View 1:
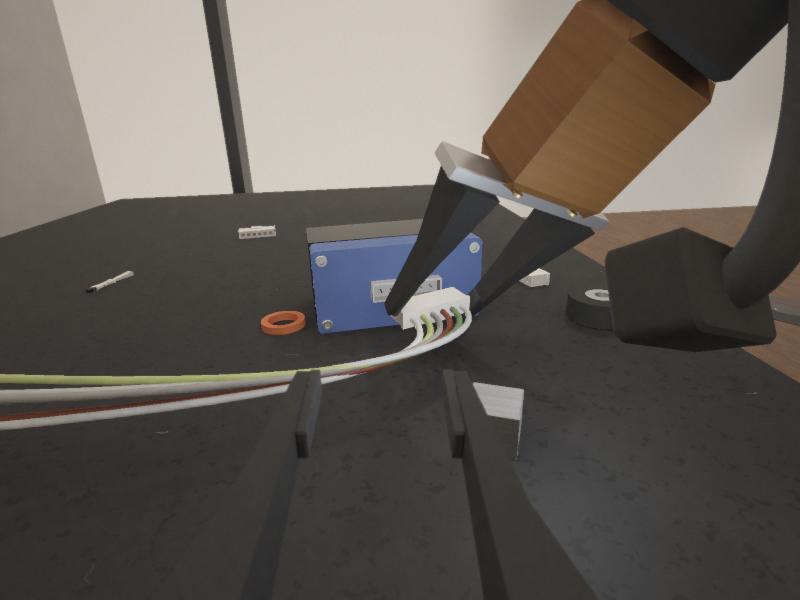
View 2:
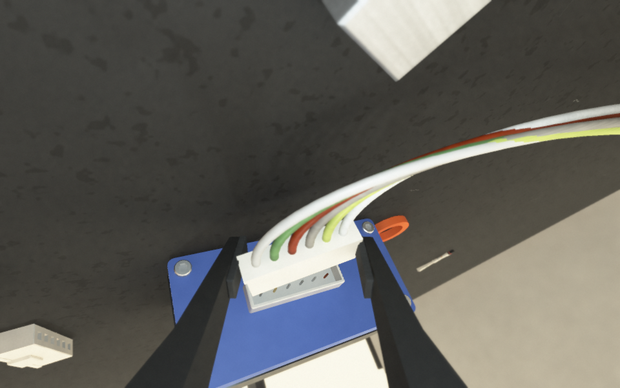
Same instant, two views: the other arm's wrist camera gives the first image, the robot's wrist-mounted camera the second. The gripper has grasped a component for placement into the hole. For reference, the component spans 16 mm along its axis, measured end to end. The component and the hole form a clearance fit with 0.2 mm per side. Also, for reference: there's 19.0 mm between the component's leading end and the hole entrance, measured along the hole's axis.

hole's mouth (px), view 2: [297, 281]
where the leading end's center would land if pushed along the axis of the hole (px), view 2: [289, 284]
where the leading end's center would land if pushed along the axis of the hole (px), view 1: [413, 289]
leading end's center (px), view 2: [301, 266]
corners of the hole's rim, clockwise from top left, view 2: [248, 283], [334, 260], [342, 279], [254, 305]

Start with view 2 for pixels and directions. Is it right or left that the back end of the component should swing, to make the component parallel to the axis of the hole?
right

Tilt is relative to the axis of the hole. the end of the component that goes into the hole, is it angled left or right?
right
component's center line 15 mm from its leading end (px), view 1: [436, 312]

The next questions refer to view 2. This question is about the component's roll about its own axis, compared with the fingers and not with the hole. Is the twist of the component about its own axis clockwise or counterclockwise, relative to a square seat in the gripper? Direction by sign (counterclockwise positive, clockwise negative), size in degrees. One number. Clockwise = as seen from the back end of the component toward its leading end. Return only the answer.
21
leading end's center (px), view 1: [422, 300]
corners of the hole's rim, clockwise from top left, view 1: [373, 286], [440, 279], [440, 294], [374, 301]

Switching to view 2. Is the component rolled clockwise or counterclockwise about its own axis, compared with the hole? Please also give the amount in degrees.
counterclockwise, 1°
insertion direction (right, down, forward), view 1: [-0.19, -0.36, 0.91]

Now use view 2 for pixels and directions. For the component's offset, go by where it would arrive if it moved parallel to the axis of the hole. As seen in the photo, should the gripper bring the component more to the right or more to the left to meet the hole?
It should bring it more to the right.

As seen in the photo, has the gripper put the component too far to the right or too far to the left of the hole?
It has put it too far to the left.
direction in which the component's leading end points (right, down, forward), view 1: [-0.45, -0.40, 0.80]
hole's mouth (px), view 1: [407, 290]
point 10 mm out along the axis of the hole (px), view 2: [303, 272]

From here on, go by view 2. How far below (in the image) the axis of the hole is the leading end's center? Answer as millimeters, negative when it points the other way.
1.5

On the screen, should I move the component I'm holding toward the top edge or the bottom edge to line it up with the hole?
top
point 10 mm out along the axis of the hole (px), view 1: [411, 296]
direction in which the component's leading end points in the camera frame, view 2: [0.00, 0.58, 0.81]
